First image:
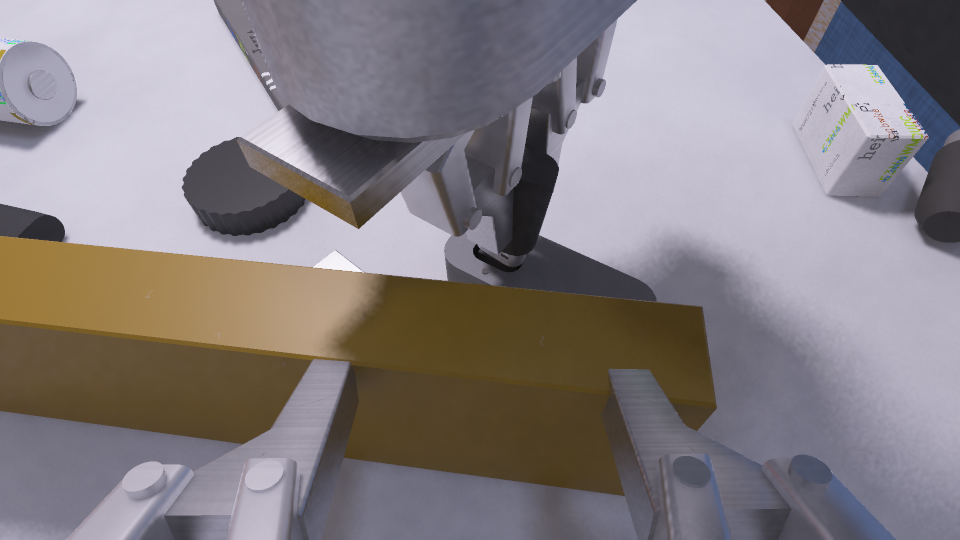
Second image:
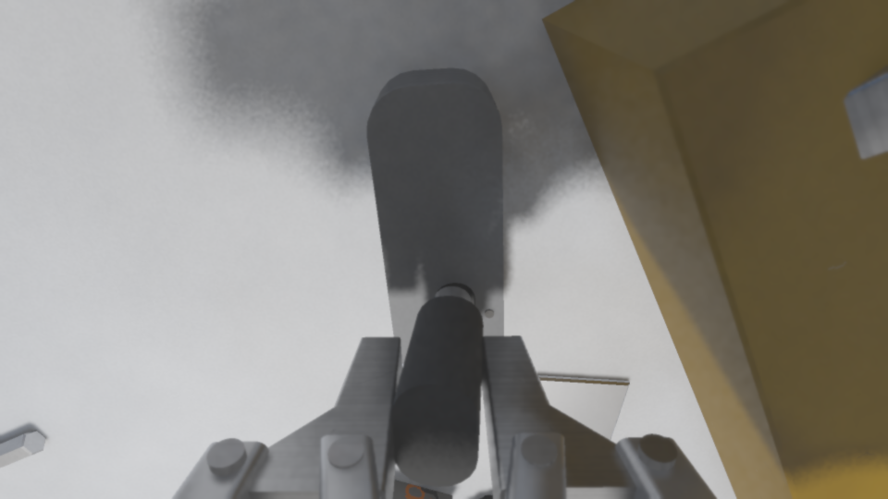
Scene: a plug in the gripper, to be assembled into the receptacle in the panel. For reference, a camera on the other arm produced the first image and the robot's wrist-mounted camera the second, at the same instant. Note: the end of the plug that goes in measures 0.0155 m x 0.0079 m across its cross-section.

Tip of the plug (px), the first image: x=500, y=249
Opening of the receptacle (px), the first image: x=497, y=255
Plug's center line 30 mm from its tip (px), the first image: x=519, y=173
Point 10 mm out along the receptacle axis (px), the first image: x=497, y=233
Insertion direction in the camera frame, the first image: [0.02, 0.60, 0.80]
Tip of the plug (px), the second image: x=452, y=319
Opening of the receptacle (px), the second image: x=455, y=315
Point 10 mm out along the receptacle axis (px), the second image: x=457, y=345
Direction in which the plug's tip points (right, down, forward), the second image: [0.09, -0.37, 0.92]
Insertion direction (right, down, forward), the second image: [-0.01, -0.47, 0.88]
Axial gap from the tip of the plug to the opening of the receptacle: 2.3 mm
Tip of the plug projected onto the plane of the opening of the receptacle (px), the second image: x=452, y=313
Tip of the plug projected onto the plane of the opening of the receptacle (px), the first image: x=500, y=254
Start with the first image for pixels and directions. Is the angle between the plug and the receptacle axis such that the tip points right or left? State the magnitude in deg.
Left, 8 degrees
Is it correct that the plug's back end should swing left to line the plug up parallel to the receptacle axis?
Yes
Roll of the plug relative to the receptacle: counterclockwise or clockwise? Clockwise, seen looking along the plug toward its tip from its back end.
Clockwise
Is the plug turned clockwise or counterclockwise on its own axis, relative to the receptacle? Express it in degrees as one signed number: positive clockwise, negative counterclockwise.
3
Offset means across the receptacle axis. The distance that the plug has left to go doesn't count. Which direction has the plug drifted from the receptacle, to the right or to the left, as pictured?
It has drifted to the right.
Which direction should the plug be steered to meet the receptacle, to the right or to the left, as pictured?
It should be steered to the left.
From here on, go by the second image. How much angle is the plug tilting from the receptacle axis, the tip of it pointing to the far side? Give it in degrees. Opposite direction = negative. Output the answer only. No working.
7
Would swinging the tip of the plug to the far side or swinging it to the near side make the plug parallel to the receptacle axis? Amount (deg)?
Near side, 7 degrees
